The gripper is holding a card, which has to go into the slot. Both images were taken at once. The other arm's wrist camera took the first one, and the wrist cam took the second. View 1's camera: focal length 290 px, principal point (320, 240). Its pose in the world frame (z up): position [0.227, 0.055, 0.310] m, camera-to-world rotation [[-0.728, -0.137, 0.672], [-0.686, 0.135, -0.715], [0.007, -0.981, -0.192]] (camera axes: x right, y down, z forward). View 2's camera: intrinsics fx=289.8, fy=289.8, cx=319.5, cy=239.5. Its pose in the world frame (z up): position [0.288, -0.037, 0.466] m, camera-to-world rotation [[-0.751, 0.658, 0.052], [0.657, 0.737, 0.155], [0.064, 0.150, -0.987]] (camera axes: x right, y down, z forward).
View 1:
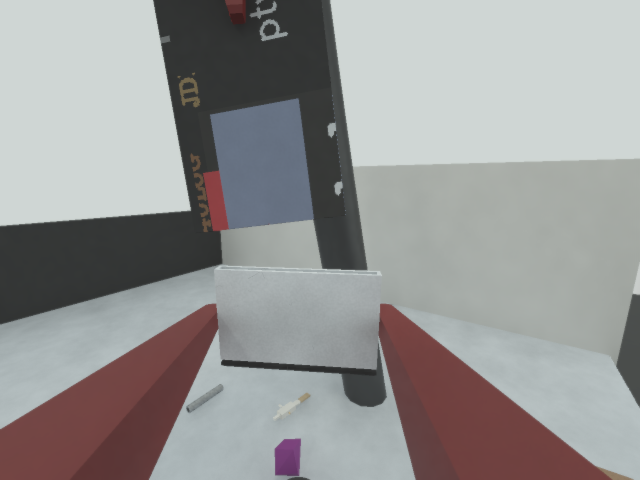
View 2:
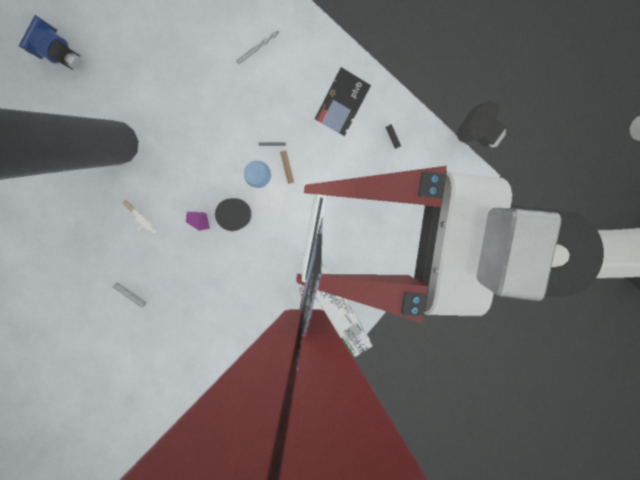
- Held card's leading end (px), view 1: (267, 224)
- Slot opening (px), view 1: (296, 270)
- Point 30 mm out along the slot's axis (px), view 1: (296, 183)
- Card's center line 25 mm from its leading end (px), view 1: (256, 150)
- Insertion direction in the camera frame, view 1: [-0.01, 0.98, 0.21]
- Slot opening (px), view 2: (313, 239)
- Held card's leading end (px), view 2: (311, 259)
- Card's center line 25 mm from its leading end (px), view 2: (309, 276)
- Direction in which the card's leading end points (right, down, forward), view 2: [0.02, -0.27, 0.96]
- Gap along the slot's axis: 1.6 cm
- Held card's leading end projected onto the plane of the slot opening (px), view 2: (310, 254)
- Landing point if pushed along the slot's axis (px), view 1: (268, 268)
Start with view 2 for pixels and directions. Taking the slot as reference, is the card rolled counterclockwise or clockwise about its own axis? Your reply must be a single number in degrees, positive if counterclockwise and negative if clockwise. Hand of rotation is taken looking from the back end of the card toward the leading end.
-3
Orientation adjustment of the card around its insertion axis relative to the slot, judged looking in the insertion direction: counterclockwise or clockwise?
counterclockwise
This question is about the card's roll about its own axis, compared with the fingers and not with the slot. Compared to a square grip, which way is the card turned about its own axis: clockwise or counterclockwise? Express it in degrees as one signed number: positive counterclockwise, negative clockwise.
-14
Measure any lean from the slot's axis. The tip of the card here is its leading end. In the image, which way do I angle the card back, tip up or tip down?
Tip down
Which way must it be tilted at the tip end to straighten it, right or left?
left
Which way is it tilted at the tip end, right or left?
right
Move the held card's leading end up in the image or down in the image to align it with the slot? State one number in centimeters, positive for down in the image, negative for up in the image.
-1.0
